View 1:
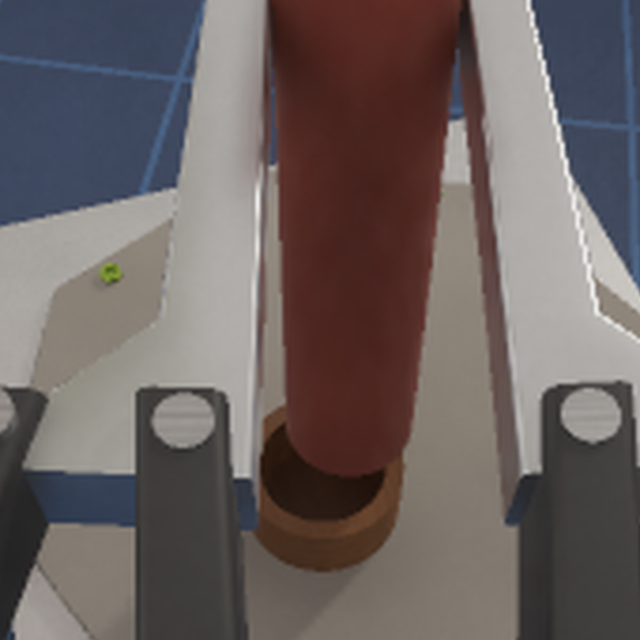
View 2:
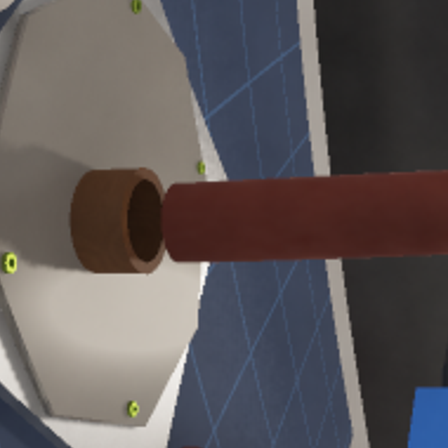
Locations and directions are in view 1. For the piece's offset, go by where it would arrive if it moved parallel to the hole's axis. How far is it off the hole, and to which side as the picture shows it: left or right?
4.0 mm to the right

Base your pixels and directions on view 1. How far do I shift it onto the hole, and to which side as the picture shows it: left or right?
4.0 mm to the left

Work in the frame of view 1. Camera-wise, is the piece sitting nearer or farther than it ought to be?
farther

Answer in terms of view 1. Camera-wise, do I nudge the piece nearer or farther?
nearer

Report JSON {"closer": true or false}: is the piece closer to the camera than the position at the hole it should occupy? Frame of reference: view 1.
{"closer": false}

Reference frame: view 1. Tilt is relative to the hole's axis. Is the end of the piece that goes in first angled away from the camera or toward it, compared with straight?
toward
